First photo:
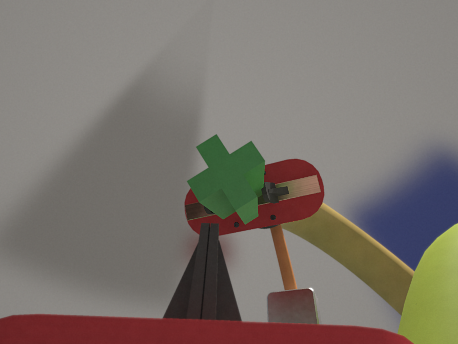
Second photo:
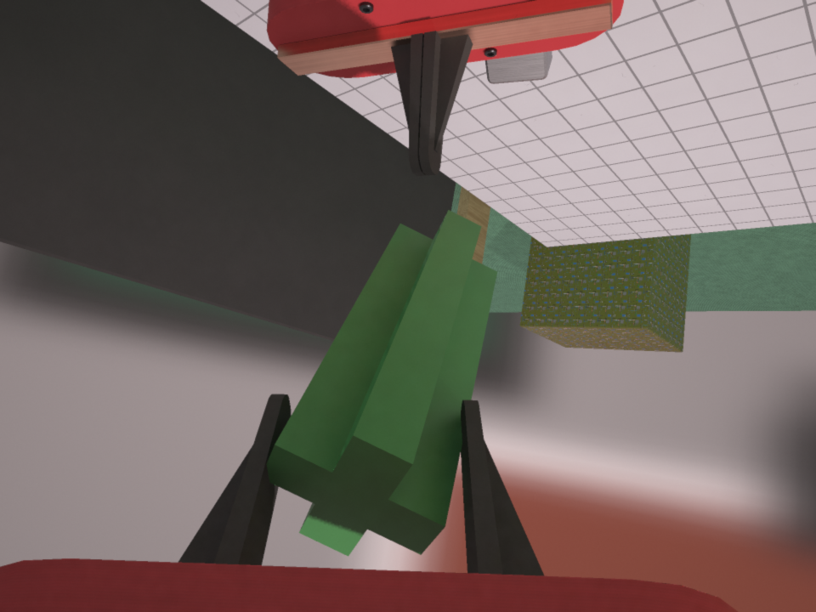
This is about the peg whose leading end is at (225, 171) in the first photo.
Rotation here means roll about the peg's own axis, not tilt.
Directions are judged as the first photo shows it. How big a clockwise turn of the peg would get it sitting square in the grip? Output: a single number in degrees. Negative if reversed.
22
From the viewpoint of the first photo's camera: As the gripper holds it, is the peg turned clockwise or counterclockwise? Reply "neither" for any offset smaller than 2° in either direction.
Counterclockwise
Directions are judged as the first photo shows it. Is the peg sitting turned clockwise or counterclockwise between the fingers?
Counterclockwise
